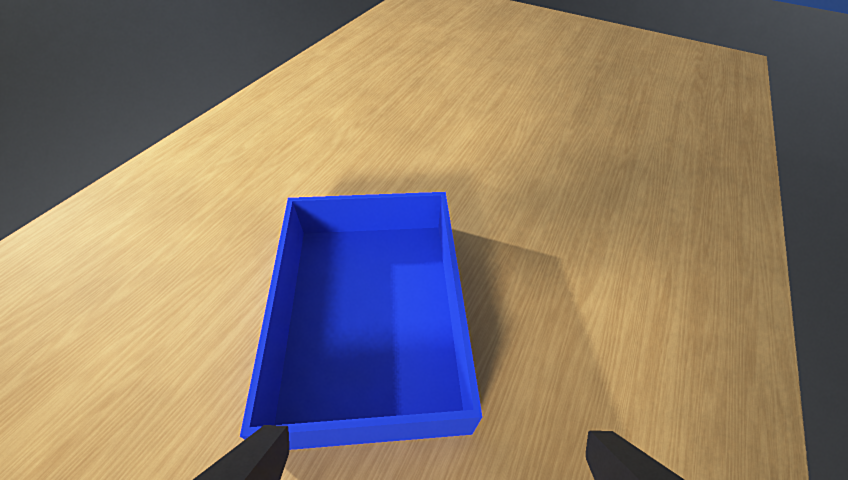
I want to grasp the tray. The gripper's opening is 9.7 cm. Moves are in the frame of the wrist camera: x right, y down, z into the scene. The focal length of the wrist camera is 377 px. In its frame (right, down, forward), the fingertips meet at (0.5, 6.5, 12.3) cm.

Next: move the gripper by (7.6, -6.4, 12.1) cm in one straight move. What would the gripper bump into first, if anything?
Nothing
